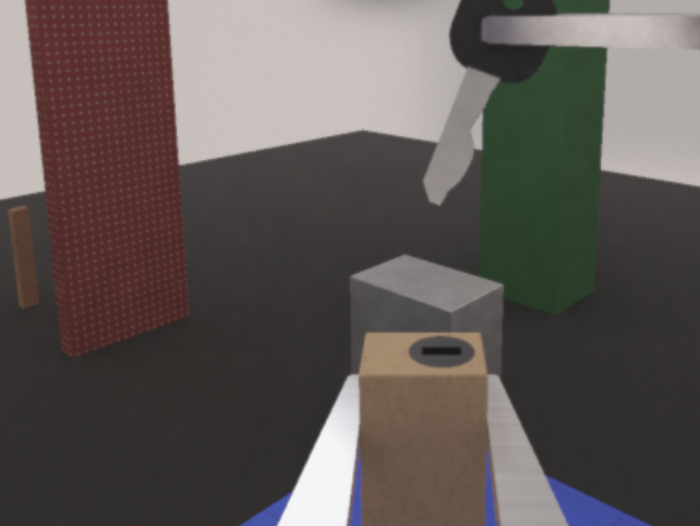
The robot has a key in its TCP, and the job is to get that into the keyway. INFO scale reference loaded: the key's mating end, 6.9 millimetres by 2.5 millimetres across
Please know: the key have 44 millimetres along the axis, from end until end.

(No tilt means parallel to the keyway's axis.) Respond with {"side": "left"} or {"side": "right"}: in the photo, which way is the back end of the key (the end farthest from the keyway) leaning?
{"side": "right"}
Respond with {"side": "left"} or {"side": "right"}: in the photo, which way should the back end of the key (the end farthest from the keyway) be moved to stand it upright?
{"side": "left"}
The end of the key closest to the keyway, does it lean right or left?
It leans left.
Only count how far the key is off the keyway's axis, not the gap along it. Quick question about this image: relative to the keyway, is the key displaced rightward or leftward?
It's displaced leftward.
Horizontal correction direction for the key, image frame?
right
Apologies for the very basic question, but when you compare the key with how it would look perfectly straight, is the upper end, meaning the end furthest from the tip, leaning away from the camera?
Yes
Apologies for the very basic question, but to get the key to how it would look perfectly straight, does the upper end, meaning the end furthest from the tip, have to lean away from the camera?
No
